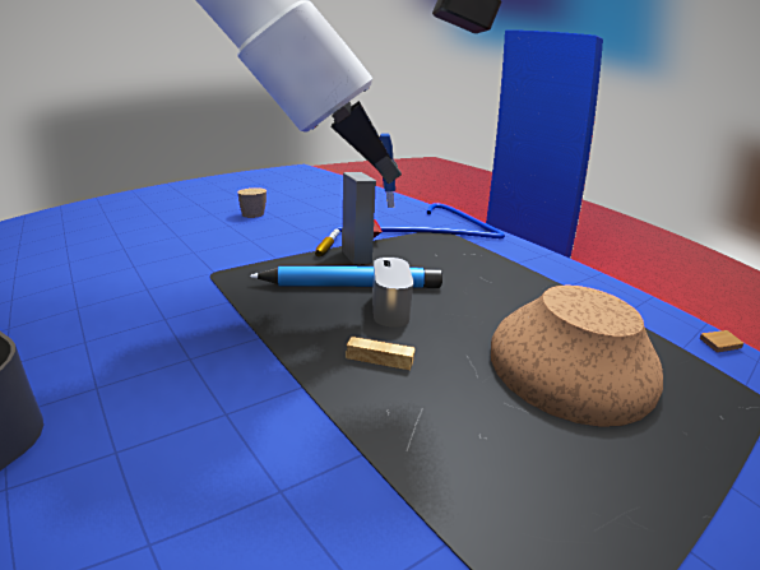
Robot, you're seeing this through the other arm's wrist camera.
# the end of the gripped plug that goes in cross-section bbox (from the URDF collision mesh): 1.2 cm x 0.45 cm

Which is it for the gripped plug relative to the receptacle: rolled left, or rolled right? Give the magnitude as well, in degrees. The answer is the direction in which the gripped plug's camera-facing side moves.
Unclear from this view: somewhere between 24 degrees left and 10 degrees right. I'd look again from closer, or from another side.
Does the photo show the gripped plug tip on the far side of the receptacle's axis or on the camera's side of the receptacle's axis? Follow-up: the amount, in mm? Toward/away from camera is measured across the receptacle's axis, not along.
Can't tell exactly from this view: somewhere between 11.0 mm to the camera's side and 0.0 mm. A closer look or another angle would help.
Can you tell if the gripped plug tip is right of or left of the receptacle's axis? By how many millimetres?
0.1 mm left
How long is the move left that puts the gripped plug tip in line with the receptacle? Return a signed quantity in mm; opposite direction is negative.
-0.1
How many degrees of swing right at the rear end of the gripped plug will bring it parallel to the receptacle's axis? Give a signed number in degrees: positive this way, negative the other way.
7
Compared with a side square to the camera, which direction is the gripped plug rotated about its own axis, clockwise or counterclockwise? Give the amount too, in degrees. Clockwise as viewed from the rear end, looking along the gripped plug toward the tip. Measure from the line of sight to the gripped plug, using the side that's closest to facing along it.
Hard to tell from this view: probably between 7 degrees clockwise and 26 degrees counterclockwise. I'd look again from closer, or from another side.
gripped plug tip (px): (390, 205)
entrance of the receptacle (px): (387, 263)
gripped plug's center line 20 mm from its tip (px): (388, 176)
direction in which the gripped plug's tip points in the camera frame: [0.10, 0.85, 0.51]
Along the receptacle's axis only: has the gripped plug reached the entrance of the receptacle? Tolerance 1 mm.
no
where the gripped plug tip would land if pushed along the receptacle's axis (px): (387, 264)
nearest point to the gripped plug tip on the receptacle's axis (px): (390, 205)
